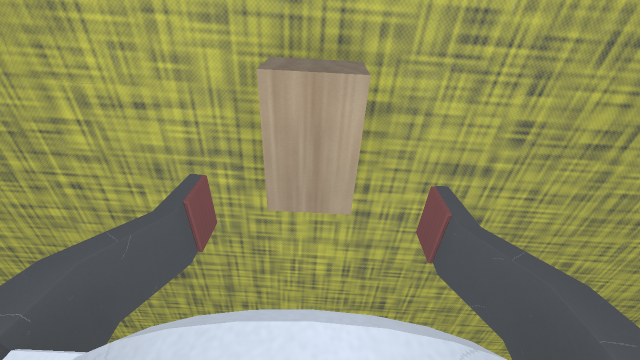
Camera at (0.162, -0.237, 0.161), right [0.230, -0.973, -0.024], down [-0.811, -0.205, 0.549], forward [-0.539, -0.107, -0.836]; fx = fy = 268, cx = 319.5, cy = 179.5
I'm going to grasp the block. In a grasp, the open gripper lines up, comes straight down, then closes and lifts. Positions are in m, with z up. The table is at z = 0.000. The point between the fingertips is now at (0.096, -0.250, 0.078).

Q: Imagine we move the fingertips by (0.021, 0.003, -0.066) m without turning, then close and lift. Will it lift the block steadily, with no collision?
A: Yes.

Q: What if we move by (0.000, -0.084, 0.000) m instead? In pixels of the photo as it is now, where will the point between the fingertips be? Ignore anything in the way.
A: (509, 243)
